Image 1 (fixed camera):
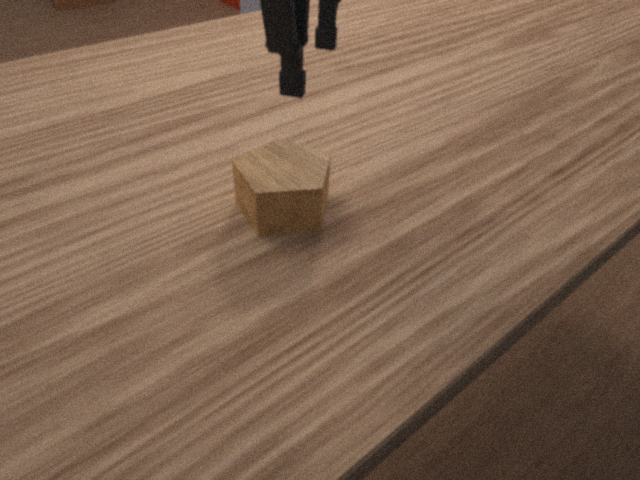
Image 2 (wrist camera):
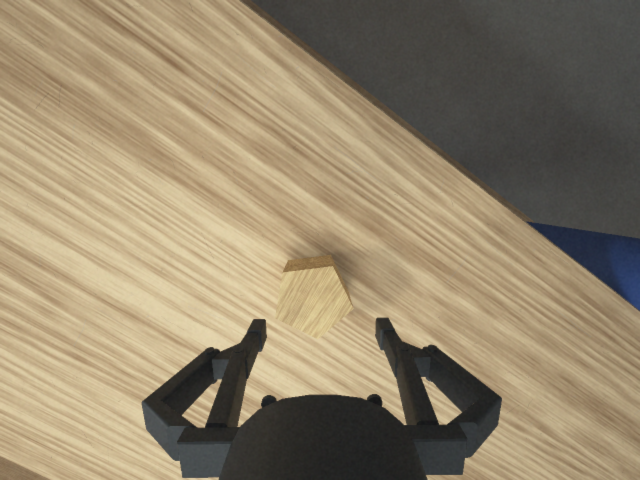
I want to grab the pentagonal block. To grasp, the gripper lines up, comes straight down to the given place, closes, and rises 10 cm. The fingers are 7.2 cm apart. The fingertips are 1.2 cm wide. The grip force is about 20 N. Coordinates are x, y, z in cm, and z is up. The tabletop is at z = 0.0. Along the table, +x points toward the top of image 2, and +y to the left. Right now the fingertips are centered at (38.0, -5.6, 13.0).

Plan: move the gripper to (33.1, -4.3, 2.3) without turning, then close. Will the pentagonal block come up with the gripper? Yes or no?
No

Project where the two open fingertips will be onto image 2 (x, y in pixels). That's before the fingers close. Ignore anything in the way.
(276, 316) and (340, 315)

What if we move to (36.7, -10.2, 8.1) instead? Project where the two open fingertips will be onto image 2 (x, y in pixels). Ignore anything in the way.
(332, 311) and (415, 310)

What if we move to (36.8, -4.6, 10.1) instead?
(261, 322) and (352, 321)

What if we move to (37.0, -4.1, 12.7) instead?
(245, 339) and (350, 338)

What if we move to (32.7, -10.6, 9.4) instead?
(337, 362) and (421, 361)

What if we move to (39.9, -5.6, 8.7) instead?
(276, 279) and (364, 278)

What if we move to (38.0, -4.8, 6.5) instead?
(272, 289) and (350, 288)

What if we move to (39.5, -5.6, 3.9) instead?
(284, 266) and (355, 265)

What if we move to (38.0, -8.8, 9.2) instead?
(315, 303) and (403, 302)
